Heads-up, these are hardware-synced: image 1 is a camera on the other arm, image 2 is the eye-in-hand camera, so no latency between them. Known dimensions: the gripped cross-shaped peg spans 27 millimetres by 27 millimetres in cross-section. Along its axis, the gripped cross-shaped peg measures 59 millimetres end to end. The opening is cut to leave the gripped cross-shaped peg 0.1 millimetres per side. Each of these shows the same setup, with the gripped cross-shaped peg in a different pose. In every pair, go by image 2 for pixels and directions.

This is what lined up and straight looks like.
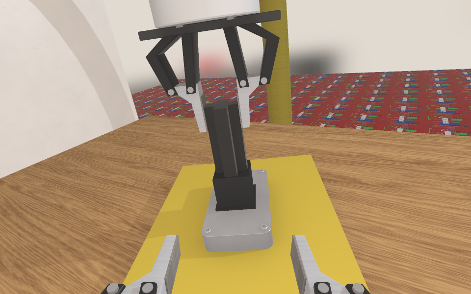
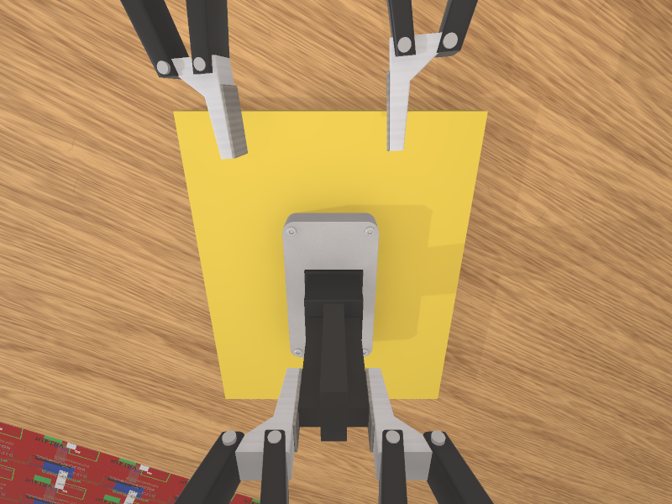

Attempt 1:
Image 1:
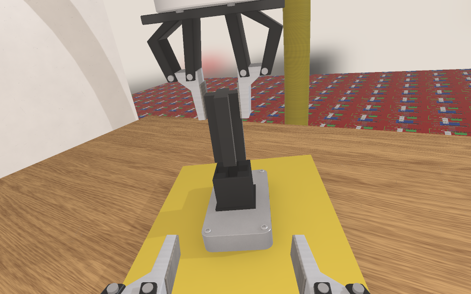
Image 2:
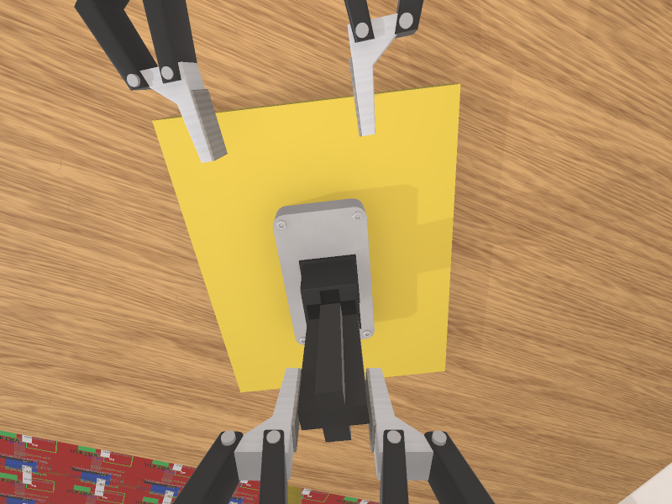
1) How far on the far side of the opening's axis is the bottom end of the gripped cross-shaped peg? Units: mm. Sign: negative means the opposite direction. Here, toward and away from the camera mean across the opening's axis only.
3.3

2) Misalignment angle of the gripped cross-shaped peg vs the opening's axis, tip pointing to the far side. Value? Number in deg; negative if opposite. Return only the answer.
2

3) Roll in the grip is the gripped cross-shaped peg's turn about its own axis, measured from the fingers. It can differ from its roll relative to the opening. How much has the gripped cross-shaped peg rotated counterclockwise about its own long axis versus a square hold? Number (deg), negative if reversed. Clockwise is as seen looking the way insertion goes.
8

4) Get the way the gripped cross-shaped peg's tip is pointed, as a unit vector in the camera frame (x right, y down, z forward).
[0.00, -0.42, 0.91]

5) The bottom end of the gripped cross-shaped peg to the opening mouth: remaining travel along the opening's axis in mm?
8.7 mm

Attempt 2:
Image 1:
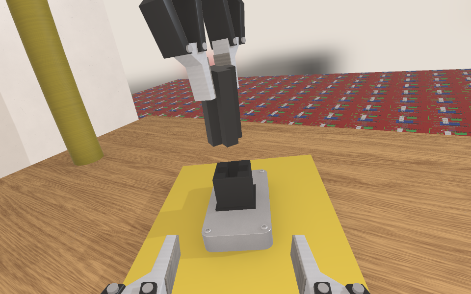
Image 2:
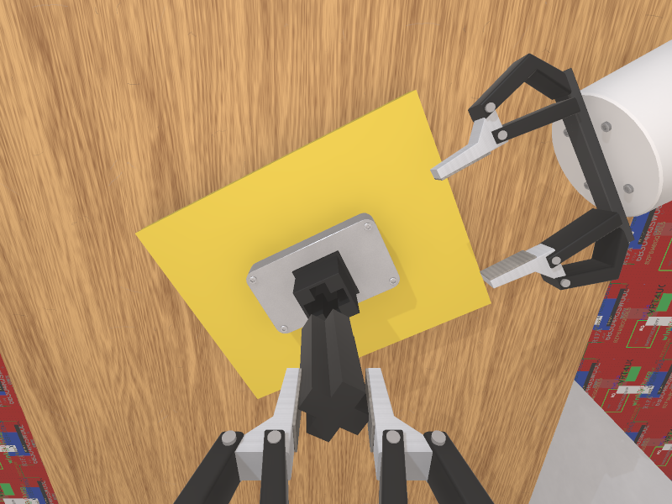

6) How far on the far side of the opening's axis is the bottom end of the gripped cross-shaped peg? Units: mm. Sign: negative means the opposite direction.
1.9

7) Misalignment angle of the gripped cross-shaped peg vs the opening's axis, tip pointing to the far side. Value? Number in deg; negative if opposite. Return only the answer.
4

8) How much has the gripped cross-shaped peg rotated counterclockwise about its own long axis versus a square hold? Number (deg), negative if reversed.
-31

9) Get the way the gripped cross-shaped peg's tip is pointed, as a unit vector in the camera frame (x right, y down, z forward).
[-0.06, -0.31, 0.95]

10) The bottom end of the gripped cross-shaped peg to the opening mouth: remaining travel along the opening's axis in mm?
28.0 mm

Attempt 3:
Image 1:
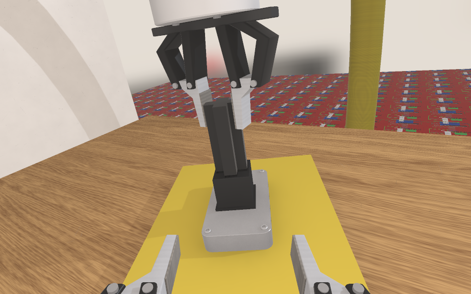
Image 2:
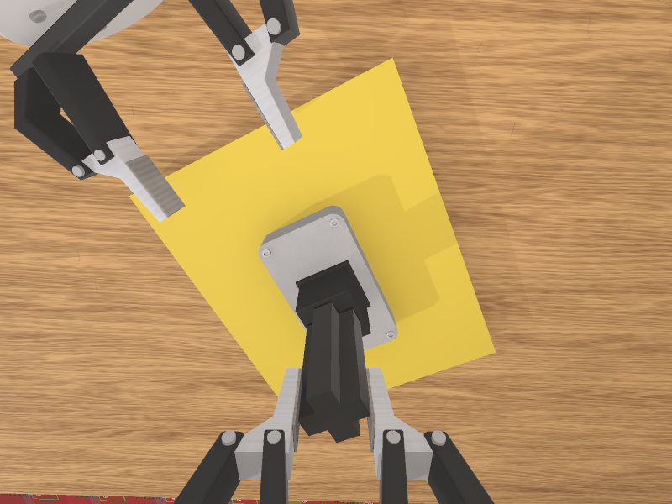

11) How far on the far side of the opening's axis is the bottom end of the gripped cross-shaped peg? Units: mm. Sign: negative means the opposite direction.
-0.1

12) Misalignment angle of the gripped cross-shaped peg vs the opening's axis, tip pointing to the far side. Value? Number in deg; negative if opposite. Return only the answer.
0

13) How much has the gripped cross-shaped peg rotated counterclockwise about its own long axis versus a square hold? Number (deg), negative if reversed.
25

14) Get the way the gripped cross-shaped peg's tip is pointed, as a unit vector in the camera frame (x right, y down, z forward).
[0.00, -0.42, 0.91]

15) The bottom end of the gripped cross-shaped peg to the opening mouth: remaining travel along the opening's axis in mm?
1.8 mm
